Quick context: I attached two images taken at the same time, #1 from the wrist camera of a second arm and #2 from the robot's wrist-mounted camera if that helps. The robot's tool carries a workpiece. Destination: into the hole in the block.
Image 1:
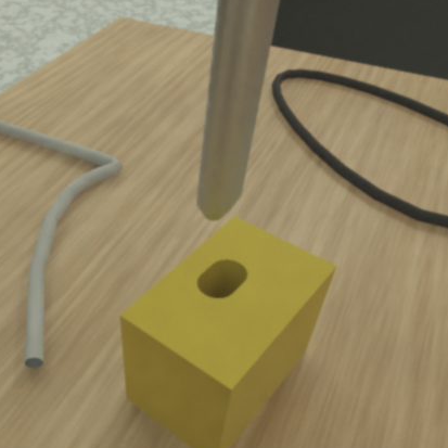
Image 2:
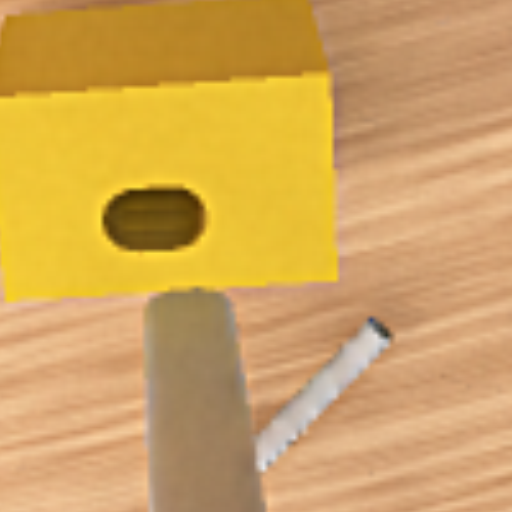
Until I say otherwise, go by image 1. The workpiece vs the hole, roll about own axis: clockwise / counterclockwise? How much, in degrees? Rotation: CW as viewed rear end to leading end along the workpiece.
Clockwise, 1°

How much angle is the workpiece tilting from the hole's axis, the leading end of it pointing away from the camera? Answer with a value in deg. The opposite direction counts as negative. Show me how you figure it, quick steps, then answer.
Leading end at [217, 211]
30 mm back along its center line: [236, 82]
If it were straight, that would be at [232, 76]
The difference has a component of 4.8 px towards the camera
At about 2.54 px/mm, that's 4.8 / 2.54 = 1.9 mm
Its rear end leans asin(1.9 / 30) = 4° that way, so its leading end points away from the camera
Answer: 4

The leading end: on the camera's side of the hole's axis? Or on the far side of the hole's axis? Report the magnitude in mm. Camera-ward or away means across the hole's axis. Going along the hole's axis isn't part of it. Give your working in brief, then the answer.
Image 1: leading end at [217, 211], hole at [222, 278]
Image 2: leading end at [187, 302], hole at [154, 219]
Let g be the gap along the axis, d the offset away from image 1's camera, and s the offset to the right in image 1
s ≈ -3.2 mm
In image 1 it looks 14.5 mm out along the axis: 0.7 g + 0.71 d + 0.01 s = 14.5
In image 2 it looks 4.5 mm across the axis (right is positive): -0.81 d - 0.58 s = 4.5
Solving: g = 24.1 mm, d = -3.3 mm
Answer: Camera's side, 3.3 mm
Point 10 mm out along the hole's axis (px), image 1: [226, 249]
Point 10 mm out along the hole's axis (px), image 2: [154, 250]
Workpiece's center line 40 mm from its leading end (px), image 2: [202, 455]
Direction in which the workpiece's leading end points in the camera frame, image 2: [0.05, -0.30, 0.95]
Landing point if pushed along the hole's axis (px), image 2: [185, 224]
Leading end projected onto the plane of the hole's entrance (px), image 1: [208, 285]

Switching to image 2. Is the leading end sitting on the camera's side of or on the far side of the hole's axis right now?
Far side
